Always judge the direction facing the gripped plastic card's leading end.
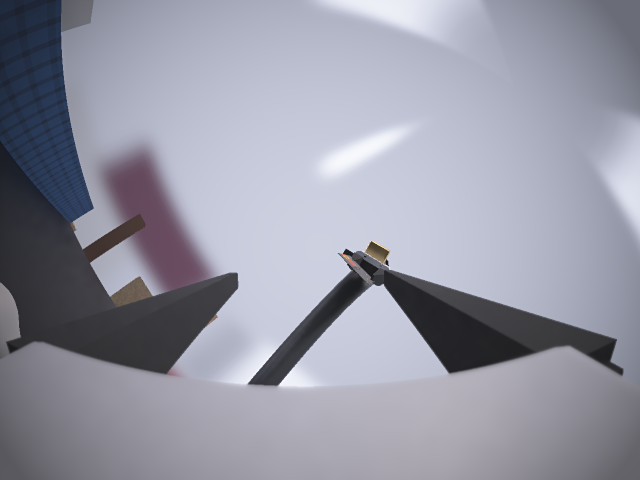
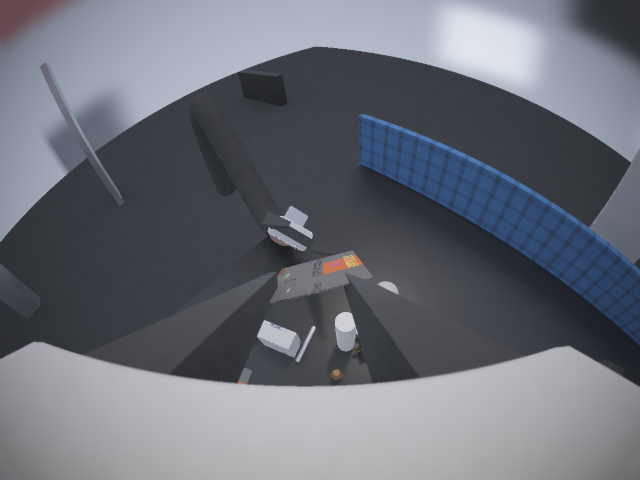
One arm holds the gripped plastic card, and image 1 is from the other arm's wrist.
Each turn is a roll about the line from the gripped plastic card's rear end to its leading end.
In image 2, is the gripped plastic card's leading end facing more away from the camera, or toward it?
away
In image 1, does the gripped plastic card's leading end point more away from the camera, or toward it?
toward
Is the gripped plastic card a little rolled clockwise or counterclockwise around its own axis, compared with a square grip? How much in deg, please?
14° clockwise
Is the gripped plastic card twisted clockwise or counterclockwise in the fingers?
clockwise
